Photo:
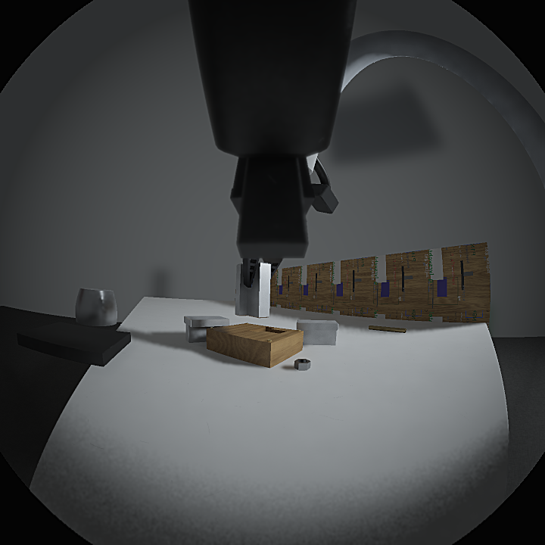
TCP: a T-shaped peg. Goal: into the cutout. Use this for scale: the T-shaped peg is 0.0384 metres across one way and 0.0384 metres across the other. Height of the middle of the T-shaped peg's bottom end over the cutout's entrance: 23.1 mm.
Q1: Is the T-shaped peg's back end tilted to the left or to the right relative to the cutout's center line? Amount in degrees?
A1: left, 1 degree
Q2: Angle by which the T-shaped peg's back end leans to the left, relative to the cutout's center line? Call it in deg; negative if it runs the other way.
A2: 1
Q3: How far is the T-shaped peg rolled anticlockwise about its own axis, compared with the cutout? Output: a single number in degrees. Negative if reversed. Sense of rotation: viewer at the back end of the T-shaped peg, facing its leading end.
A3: -20
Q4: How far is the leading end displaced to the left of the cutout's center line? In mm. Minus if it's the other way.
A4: 21
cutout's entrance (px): [270, 330]
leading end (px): [255, 316]
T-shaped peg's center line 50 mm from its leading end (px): [256, 277]
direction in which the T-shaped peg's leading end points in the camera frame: [-0.03, 0.99, -0.11]
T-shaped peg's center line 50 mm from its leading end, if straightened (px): [256, 277]
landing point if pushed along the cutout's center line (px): [254, 333]
